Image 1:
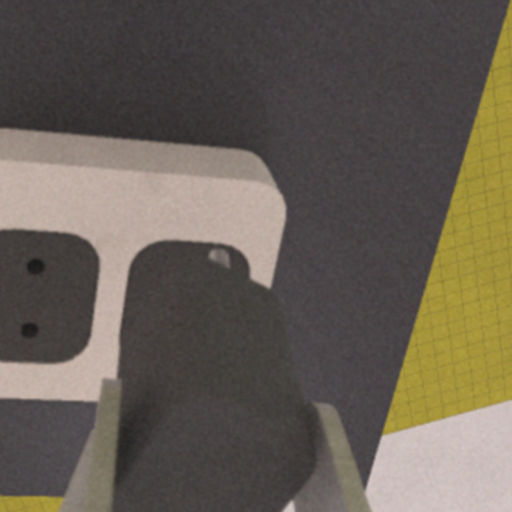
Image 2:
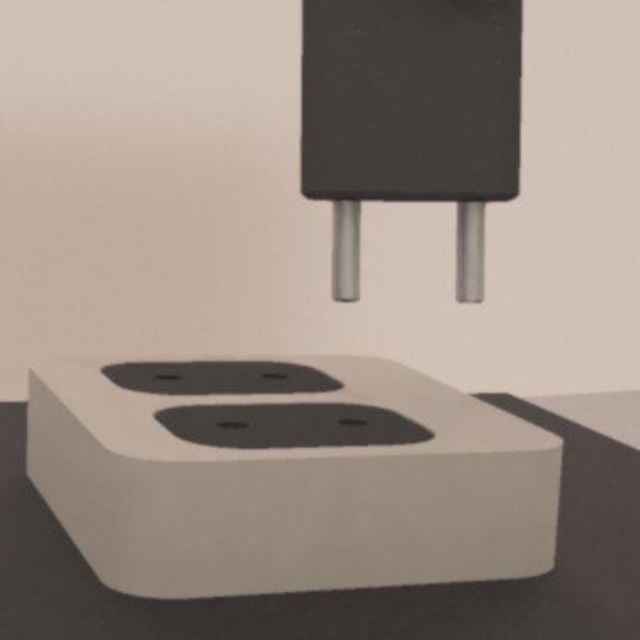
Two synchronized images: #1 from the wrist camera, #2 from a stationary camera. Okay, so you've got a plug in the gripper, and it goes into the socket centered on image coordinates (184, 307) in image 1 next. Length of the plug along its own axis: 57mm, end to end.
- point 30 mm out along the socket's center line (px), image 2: (302, 224)
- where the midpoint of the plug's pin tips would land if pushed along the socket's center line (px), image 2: (401, 418)
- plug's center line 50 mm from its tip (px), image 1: (206, 456)
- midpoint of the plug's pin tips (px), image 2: (407, 302)

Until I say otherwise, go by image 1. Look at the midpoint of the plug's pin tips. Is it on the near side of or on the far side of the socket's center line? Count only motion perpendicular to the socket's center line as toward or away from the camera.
near side

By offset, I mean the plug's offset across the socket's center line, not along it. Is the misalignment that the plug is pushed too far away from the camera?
No

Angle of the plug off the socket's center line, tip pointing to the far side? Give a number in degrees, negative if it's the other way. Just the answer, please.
2.1

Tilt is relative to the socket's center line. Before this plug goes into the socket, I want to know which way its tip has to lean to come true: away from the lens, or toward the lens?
Toward the lens
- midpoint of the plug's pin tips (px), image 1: (197, 287)
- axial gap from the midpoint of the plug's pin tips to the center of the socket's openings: 18.1 mm

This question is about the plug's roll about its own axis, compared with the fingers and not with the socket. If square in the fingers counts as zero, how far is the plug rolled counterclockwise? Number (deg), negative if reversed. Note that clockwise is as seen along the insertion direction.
-21.4

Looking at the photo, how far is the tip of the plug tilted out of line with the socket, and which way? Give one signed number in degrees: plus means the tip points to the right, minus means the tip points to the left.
6.1°

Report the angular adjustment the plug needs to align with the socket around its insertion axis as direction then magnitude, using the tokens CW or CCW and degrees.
CCW 21.4

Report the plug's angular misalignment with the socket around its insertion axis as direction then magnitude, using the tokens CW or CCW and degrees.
CW 21.4
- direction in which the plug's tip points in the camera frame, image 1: [0.00, -0.33, 0.94]
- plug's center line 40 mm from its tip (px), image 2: (410, 39)
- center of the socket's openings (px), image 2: (293, 423)
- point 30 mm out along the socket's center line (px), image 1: (201, 388)
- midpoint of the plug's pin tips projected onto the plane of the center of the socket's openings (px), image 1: (186, 245)

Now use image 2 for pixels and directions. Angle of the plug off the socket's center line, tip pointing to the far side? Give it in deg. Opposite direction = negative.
-6.0

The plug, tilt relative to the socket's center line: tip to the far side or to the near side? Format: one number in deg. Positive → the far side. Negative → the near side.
-6.0
